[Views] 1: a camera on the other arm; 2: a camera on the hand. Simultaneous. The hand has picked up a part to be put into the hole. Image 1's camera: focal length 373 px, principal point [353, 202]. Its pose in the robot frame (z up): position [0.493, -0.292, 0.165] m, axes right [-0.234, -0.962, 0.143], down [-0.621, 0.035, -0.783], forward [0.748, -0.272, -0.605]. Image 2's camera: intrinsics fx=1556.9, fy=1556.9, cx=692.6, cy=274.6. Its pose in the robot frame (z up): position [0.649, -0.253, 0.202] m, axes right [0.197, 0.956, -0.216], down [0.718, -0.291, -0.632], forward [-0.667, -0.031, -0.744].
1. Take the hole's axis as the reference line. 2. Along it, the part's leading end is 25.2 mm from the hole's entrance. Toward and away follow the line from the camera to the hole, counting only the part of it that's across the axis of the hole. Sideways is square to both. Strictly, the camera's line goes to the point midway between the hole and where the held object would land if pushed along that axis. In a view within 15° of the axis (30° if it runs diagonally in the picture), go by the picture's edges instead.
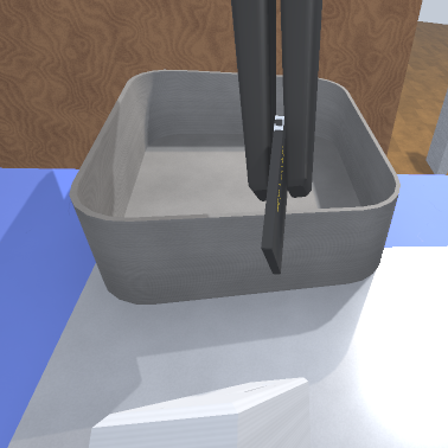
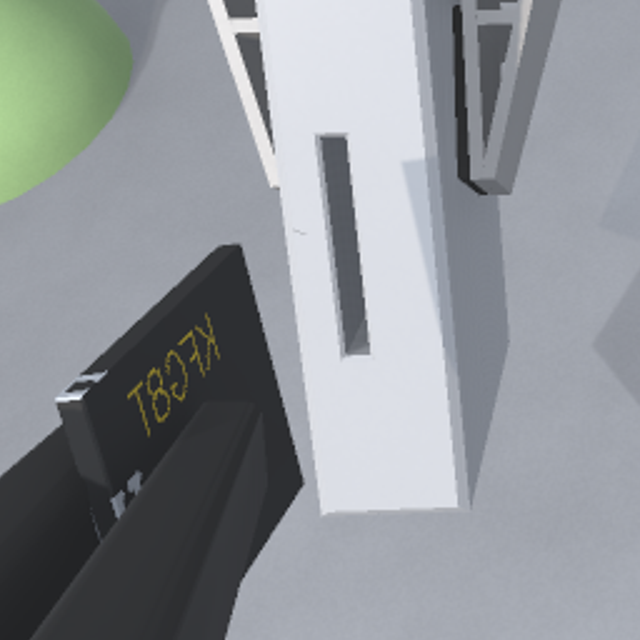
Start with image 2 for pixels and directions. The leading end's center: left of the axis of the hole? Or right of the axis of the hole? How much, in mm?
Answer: Left, 1 mm
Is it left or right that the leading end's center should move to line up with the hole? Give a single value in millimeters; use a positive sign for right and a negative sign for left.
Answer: +1
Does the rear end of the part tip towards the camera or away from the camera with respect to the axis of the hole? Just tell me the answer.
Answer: Away
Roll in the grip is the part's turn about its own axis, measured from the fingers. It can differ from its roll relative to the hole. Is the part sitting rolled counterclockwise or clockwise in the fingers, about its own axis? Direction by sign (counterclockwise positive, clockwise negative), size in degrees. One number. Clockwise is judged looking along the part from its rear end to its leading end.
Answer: +10
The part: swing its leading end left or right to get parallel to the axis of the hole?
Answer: Left
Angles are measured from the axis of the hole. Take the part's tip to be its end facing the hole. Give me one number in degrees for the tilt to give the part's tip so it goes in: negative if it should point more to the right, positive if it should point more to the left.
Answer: +4°
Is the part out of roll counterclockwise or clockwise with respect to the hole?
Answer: Counterclockwise
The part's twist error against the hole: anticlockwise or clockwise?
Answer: The twist error is anticlockwise.
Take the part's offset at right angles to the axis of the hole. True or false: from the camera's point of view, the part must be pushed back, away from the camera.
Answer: False
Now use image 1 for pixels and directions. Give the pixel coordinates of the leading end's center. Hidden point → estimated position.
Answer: [272, 263]
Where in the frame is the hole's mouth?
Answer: [254, 387]
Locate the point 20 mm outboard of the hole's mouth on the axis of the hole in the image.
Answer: [256, 285]
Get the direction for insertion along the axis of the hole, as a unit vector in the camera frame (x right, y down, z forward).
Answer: [0.09, 0.92, -0.38]
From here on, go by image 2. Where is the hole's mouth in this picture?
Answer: [345, 249]
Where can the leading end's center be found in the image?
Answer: [263, 367]
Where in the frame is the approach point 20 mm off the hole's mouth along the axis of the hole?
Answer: [305, 320]
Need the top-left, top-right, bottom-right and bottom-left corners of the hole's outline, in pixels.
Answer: [319, 137], [345, 136], [370, 356], [345, 357]
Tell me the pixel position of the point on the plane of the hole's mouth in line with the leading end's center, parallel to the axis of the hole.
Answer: [319, 272]
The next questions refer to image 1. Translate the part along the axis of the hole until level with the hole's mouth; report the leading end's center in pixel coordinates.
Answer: [272, 385]
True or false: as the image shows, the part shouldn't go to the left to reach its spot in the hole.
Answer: False
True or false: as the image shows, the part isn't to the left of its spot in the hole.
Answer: True
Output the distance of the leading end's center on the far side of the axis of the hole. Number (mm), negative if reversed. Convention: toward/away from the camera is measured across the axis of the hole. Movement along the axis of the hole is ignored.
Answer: +2
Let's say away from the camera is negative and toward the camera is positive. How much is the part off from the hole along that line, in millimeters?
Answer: -2 mm
